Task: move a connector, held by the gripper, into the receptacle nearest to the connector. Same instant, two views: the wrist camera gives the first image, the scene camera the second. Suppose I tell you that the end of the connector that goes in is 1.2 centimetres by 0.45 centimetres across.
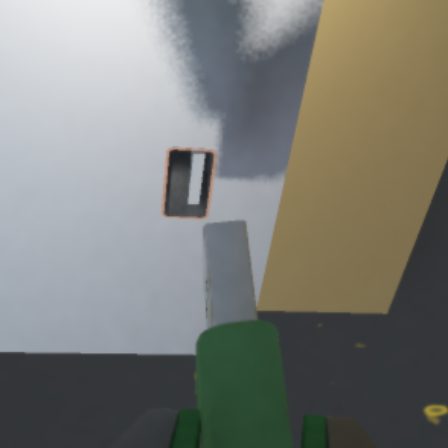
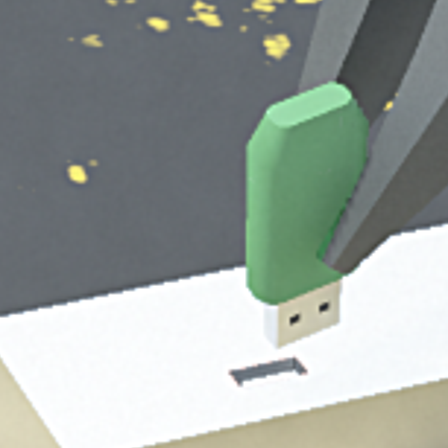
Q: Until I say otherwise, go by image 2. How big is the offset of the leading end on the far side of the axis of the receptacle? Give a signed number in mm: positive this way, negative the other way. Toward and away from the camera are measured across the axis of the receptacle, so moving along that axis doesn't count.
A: -2.1
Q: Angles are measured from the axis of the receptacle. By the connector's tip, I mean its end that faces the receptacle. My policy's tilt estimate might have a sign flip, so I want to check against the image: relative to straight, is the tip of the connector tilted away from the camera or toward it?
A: The tip is tilted away from the camera.
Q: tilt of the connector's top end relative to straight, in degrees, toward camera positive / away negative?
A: +11°
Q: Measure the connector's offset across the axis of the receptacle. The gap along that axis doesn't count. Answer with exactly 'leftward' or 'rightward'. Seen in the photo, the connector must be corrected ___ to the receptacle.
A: leftward
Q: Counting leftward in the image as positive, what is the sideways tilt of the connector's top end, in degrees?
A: 4°
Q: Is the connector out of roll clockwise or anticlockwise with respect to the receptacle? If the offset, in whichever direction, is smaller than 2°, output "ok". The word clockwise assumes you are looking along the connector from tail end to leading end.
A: anticlockwise
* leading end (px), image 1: (222, 245)
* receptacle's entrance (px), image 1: (188, 184)
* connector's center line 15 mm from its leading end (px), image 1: (237, 382)
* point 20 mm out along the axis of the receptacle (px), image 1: (178, 337)
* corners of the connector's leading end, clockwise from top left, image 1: (202, 222), (245, 218), (240, 266), (201, 270)
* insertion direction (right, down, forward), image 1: [-0.09, -0.67, 0.73]
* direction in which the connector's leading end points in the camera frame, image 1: [-0.19, -0.79, 0.59]
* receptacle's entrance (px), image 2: (268, 372)
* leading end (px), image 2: (301, 329)
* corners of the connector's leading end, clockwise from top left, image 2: (262, 334), (327, 307), (341, 324), (275, 351)
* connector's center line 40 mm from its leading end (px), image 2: (307, 139)
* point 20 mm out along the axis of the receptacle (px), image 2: (280, 270)
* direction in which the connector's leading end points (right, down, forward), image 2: [0.10, 0.58, 0.81]
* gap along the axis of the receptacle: 10.5 mm
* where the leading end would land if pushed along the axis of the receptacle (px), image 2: (294, 382)
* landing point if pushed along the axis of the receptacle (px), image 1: (224, 171)
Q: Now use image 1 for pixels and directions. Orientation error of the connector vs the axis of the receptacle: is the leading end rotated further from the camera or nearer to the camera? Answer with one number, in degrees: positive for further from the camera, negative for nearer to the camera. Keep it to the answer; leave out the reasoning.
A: -10
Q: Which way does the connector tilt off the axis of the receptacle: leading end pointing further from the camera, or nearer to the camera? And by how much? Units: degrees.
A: nearer, 10°
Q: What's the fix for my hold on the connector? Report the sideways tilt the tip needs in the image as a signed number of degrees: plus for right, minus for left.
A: 7°
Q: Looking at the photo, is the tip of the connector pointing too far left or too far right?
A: It's pointing too far left.
